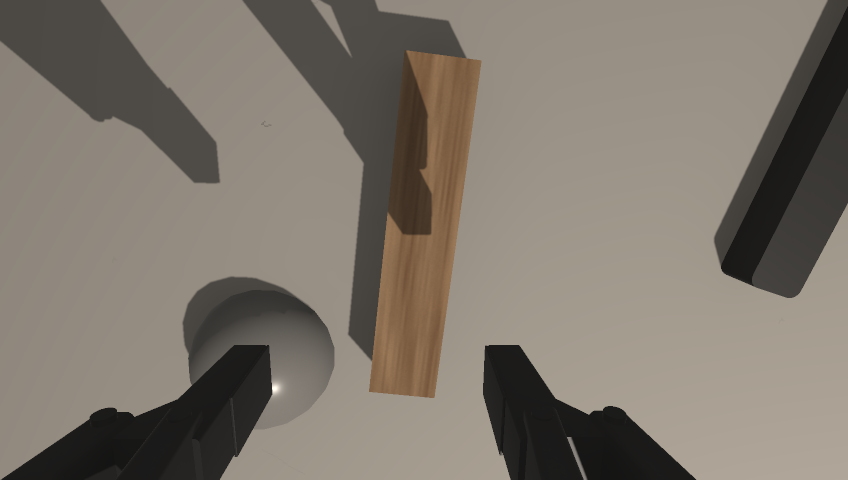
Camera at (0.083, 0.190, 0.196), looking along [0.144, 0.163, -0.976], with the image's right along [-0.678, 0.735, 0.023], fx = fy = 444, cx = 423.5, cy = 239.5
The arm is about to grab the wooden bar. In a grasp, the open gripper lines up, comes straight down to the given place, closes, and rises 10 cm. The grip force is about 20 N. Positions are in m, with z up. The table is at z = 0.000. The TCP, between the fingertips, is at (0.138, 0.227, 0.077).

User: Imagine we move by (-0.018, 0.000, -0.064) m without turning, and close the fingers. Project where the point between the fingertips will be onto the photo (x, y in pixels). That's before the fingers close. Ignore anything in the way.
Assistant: (416, 266)

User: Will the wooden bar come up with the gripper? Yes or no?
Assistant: Yes

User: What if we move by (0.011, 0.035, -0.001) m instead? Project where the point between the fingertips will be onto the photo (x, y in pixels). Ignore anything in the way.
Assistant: (440, 459)

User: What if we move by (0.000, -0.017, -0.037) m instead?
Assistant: (350, 291)
